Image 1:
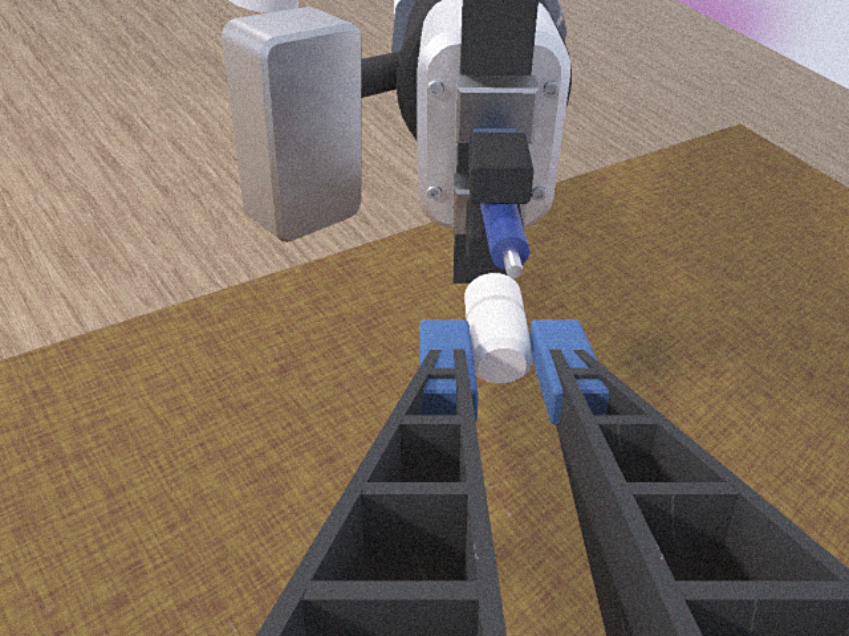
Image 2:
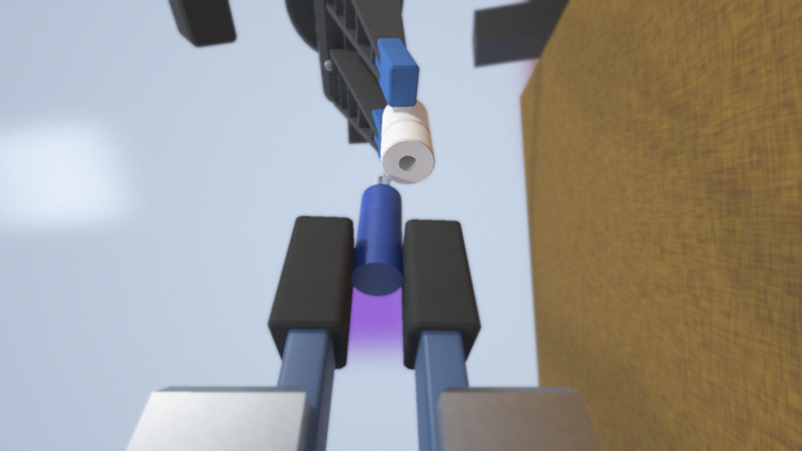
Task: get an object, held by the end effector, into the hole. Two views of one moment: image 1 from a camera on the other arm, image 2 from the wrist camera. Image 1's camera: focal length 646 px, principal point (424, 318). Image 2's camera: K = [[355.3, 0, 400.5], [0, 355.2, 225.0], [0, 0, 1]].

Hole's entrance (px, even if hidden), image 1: (492, 295)
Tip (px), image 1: (514, 271)
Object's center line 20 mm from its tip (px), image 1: (503, 225)
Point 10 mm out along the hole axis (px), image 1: (489, 270)
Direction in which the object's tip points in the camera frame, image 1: [0.04, 0.63, -0.77]
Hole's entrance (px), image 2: (407, 163)
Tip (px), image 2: (382, 182)
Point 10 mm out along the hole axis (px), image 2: (409, 189)
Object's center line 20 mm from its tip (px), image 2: (379, 238)
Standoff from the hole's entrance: 1.2 mm
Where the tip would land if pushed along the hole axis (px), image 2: (382, 179)
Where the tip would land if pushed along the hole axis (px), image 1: (515, 274)
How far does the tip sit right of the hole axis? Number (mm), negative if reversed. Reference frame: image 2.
-6.0
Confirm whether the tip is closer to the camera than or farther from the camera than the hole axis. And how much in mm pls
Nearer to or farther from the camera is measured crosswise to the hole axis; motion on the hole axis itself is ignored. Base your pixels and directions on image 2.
4.4 mm farther
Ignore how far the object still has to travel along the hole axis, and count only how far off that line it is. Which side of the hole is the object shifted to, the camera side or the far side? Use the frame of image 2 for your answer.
The far side, 4.4 mm.
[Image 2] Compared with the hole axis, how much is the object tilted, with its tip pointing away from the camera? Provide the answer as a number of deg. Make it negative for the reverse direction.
+2
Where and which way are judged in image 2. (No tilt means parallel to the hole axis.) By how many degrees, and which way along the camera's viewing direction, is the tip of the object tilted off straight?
2° away from the camera
